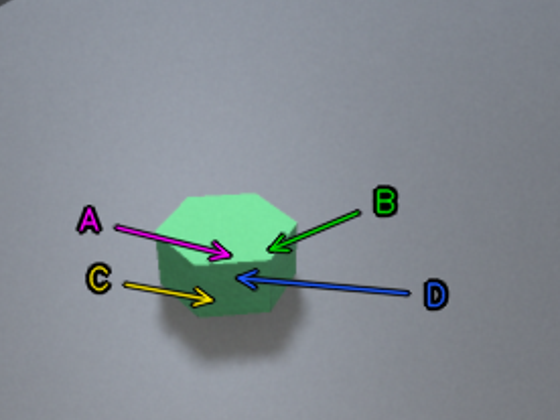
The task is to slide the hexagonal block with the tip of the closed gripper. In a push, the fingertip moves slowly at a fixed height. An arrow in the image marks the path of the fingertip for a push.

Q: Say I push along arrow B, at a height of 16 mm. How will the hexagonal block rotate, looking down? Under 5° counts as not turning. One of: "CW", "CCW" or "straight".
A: CW

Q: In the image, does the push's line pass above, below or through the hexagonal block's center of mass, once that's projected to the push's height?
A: Below it

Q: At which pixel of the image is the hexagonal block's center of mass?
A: [228, 253]

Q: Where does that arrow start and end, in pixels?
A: From [357, 212] to [271, 249]
